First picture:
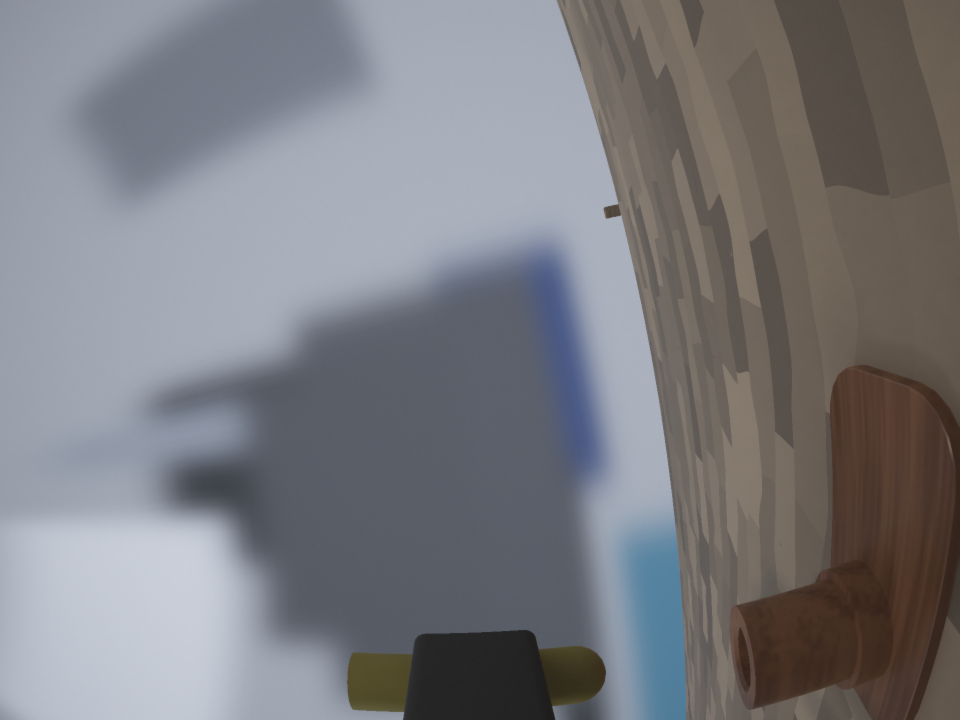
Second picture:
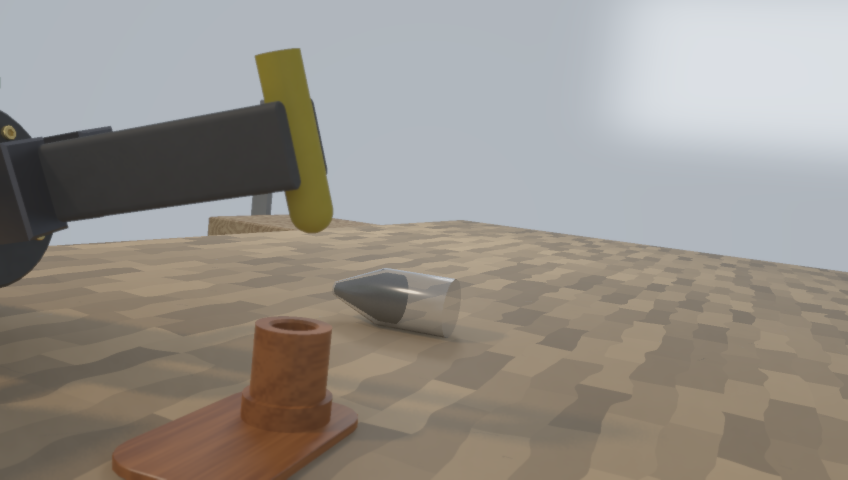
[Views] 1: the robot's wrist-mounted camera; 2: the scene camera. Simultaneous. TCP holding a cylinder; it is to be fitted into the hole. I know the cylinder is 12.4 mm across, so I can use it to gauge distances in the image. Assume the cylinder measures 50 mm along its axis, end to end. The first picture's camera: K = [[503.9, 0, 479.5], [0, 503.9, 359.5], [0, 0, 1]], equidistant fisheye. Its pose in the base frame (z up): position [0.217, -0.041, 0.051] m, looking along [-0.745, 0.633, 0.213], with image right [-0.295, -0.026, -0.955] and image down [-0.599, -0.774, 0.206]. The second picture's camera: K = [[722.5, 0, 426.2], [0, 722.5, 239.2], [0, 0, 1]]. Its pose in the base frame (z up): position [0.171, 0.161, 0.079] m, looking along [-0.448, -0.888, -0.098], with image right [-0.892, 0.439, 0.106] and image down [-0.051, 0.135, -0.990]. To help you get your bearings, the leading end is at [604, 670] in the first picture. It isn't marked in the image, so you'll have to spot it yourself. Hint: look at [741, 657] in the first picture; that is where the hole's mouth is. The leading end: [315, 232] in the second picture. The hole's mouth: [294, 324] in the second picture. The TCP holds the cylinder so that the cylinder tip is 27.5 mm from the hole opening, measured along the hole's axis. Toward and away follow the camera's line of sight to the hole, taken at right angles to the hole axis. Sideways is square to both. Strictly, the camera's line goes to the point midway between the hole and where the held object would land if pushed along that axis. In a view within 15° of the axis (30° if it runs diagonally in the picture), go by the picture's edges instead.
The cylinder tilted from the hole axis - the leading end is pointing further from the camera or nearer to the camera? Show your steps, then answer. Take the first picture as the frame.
If it were straight, the cylinder would be seen about 94° from end-on
It's seen about 76° from end-on
Its tail end leans 94 - 76 = 18° nearer to the camera, so its leading end points further from the camera
Answer: Further
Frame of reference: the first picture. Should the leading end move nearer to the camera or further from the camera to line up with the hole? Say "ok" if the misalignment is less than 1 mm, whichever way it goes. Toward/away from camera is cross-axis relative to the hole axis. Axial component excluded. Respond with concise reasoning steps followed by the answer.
The first picture: leading end at [604, 670], hole at [741, 657]
The second picture: leading end at [315, 232], hole at [294, 324]
Let g be the gap along the axis, d the offset away from the first picture's camera, and s the offset downward in the first picture
s ≈ -2.8 mm
In the first picture it looks 27.6 mm out along the axis: 0.98 g + 0.19 d = 27.6
In the second picture it looks 3.7 mm across the axis (right is positive): 0.97 d - 0.26 s = 3.7
Solving: g = 27.6 mm, d = 3.1 mm
Answer: Nearer
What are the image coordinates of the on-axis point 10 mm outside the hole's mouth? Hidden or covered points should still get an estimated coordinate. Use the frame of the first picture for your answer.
[692, 669]
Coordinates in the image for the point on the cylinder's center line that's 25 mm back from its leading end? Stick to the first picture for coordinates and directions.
[480, 682]
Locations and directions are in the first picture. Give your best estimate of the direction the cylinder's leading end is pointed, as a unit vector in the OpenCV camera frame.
[1.00, -0.03, 0.03]
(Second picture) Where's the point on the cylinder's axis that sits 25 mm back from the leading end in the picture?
[297, 145]
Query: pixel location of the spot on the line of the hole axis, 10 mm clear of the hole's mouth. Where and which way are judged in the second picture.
[297, 290]
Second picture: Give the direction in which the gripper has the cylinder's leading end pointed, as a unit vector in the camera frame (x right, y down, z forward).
[0.17, 0.96, 0.21]
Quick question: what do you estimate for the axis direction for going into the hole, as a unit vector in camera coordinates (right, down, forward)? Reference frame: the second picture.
[-0.11, 0.99, 0.10]
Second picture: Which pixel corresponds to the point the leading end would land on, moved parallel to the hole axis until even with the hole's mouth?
[307, 327]
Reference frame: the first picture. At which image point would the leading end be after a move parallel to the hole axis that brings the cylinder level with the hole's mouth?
[736, 645]
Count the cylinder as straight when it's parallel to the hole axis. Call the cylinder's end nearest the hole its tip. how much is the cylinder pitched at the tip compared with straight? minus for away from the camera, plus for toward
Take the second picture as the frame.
-4°
